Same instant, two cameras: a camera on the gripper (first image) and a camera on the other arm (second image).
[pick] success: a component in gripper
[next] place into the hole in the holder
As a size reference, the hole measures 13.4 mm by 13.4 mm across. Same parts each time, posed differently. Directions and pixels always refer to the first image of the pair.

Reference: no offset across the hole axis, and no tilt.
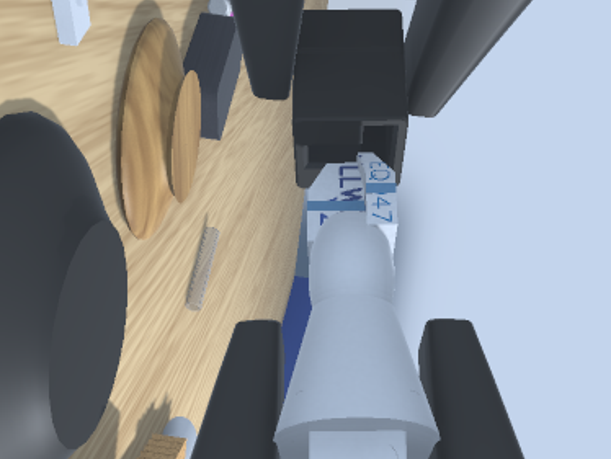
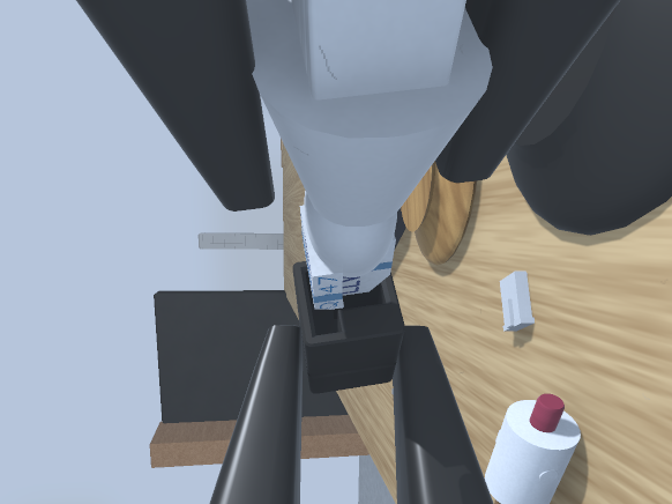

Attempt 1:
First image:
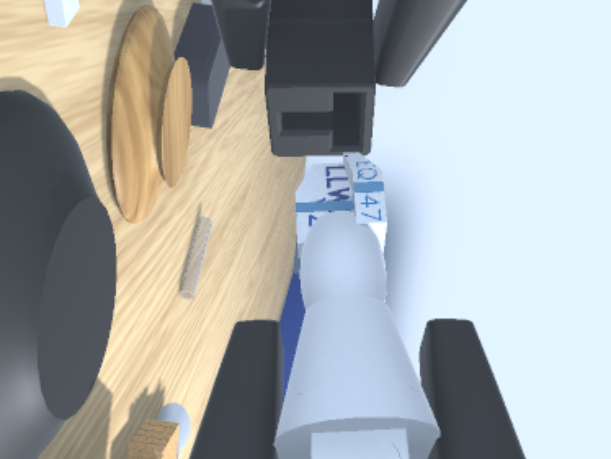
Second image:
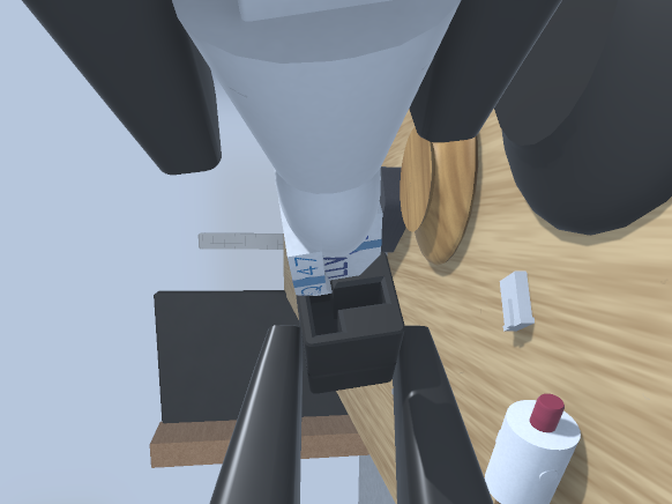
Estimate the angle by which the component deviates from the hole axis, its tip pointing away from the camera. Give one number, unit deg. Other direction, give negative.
0
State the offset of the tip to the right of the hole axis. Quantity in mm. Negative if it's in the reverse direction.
2.4
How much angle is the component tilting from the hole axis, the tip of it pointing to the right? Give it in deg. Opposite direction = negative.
-3
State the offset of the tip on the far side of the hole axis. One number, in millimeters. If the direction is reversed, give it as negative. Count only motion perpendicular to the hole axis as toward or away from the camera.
-2.0

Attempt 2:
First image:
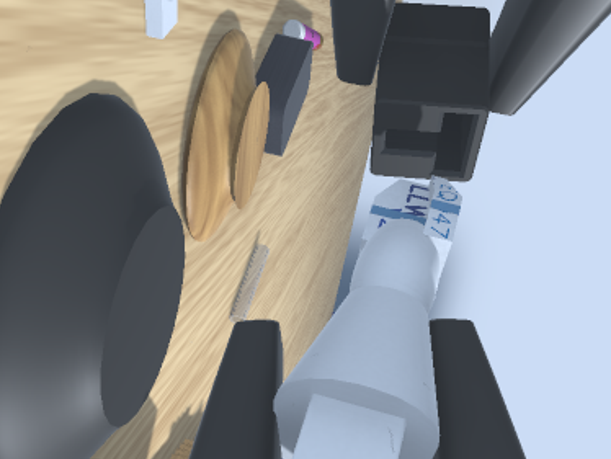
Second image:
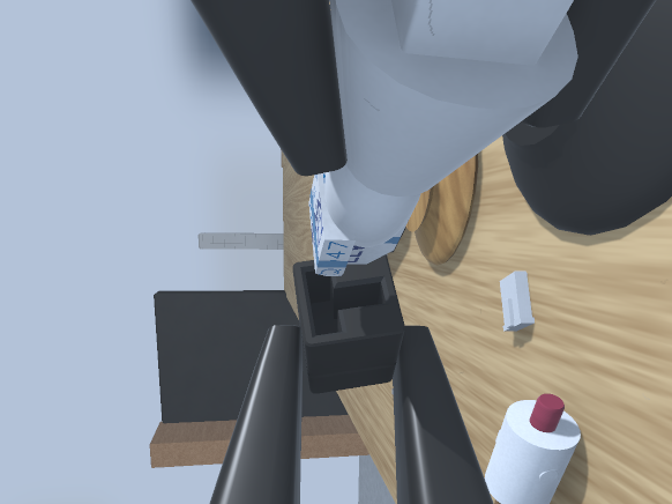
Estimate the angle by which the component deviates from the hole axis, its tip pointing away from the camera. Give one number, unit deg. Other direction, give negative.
6
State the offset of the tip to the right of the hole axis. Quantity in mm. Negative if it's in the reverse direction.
-0.5
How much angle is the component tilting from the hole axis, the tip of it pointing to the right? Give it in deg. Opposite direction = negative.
9
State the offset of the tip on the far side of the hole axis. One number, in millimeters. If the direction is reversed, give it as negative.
3.6

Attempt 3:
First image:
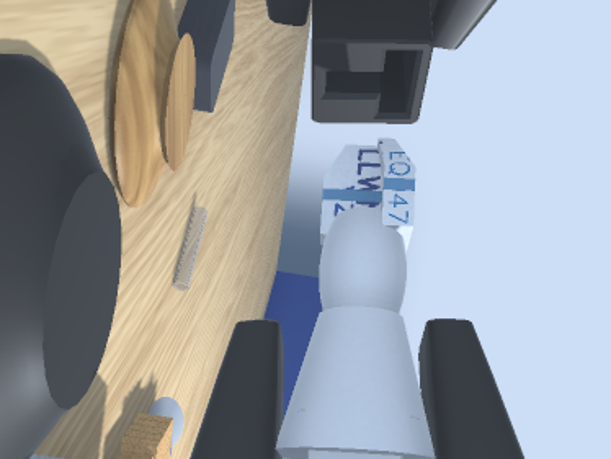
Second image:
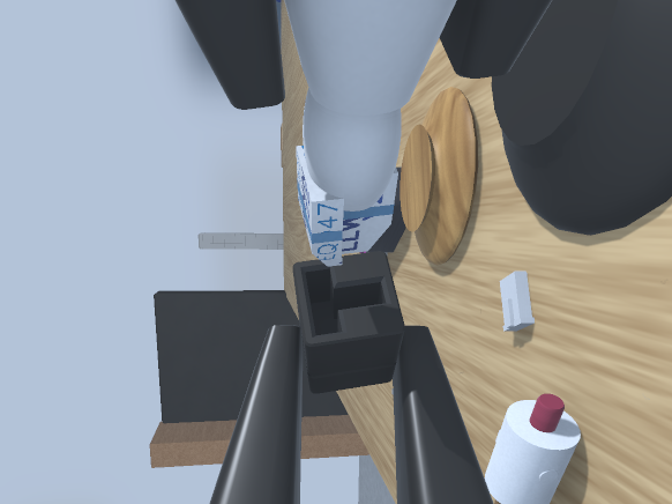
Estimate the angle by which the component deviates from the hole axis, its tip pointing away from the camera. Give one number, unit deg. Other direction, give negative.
-10
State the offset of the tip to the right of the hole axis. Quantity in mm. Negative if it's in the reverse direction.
-0.2
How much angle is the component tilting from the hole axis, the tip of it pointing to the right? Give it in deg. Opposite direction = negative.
4
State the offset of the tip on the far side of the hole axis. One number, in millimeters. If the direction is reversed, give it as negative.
3.0

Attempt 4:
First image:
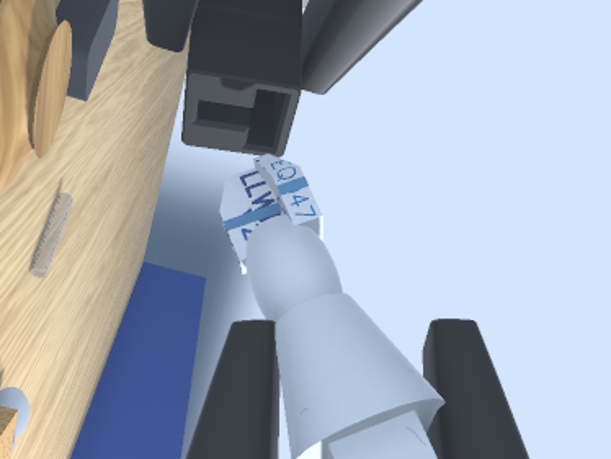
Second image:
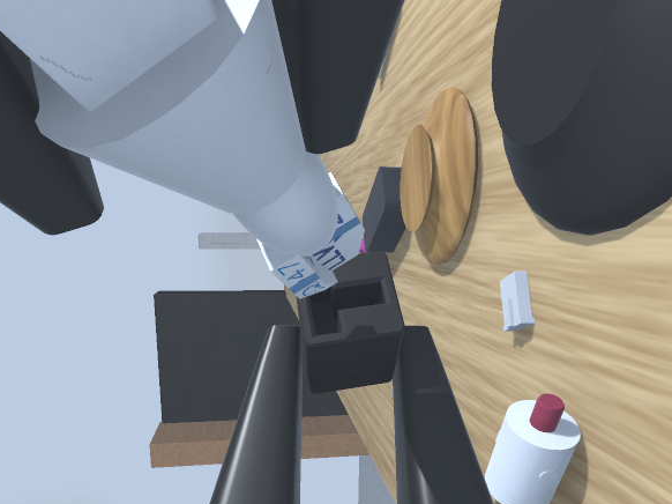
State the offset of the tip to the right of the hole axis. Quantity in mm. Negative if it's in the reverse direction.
2.0
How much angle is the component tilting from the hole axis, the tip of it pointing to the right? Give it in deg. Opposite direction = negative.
-22
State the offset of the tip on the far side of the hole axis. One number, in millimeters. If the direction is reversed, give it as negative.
0.4
